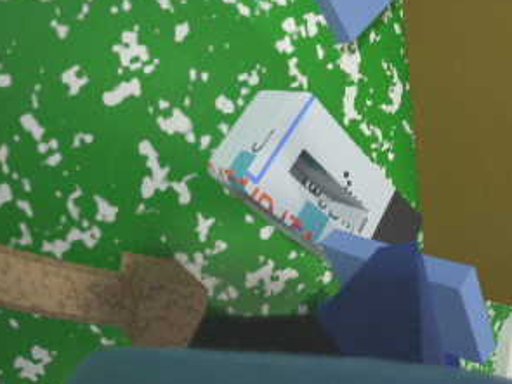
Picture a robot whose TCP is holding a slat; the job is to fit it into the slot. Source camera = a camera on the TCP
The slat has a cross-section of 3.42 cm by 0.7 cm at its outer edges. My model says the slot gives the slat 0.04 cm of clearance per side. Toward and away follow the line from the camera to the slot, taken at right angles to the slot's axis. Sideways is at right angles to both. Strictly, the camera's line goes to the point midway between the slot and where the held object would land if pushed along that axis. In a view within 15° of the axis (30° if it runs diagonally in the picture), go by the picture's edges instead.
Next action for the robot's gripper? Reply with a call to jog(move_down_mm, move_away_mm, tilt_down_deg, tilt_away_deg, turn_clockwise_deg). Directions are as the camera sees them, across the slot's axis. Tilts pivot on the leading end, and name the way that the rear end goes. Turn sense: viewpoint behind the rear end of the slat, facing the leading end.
jog(-21.5, -16.6, 1, 2, -24)
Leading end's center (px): [347, 275]
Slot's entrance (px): [334, 195]
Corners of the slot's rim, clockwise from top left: [304, 148], [370, 212], [359, 233], [289, 172]
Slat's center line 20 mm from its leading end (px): [398, 295]
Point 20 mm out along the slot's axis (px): [388, 209]
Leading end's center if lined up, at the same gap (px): [336, 195]
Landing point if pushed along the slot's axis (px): [345, 274]
